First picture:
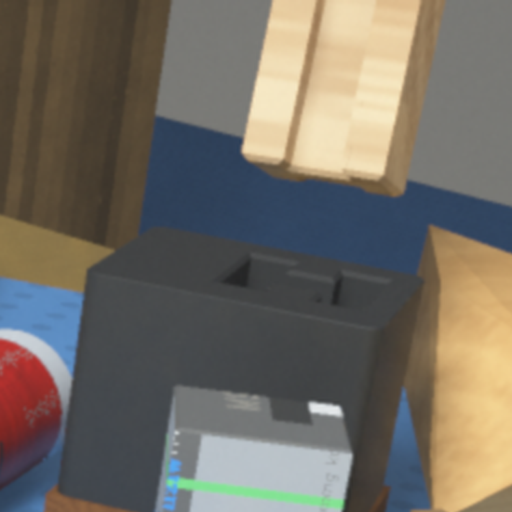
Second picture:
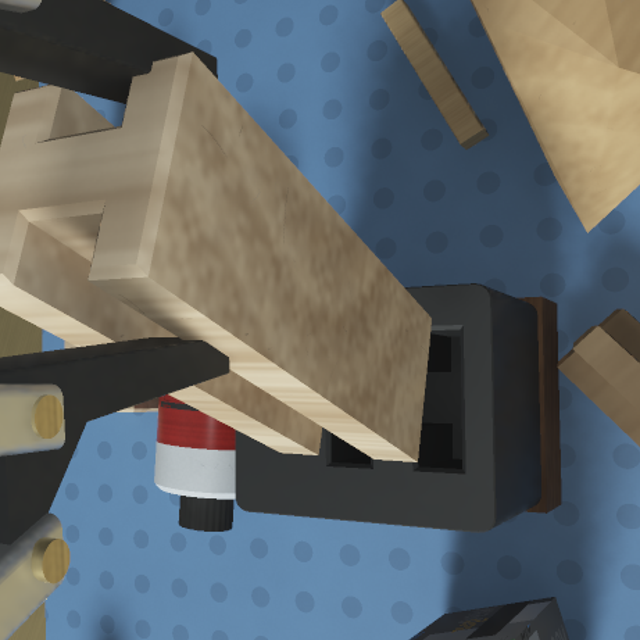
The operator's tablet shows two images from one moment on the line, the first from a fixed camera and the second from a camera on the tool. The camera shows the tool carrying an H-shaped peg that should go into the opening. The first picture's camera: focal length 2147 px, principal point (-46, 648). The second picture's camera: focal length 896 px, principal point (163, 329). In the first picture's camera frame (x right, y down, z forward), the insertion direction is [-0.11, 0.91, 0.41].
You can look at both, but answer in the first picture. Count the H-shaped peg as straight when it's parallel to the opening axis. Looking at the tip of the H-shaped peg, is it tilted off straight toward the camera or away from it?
Toward
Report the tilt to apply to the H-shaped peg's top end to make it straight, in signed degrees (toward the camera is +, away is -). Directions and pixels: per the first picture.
+16°
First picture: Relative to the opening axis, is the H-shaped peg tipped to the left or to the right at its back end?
right
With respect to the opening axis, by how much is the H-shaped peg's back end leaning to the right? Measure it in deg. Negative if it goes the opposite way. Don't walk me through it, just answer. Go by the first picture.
2
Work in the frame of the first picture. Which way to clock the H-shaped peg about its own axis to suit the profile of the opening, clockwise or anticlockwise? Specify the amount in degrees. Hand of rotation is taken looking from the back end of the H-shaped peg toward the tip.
1° anticlockwise
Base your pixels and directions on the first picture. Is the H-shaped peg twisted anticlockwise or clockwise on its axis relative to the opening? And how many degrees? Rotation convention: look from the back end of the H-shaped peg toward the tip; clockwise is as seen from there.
1° clockwise
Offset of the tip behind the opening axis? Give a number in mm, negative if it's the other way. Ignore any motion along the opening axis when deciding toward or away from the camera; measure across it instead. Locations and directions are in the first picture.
2.2
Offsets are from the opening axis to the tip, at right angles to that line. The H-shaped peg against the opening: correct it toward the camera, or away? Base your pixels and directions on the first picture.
toward the camera
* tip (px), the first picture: (323, 178)
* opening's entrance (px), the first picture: (304, 280)
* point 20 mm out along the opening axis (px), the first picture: (319, 191)
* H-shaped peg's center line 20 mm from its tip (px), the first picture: (342, 87)
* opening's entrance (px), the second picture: (392, 398)
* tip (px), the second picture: (356, 388)
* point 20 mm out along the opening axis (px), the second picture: (361, 399)
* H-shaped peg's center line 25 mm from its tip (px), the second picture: (308, 352)
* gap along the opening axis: 22.4 mm
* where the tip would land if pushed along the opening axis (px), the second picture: (391, 388)
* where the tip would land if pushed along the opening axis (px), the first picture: (305, 278)
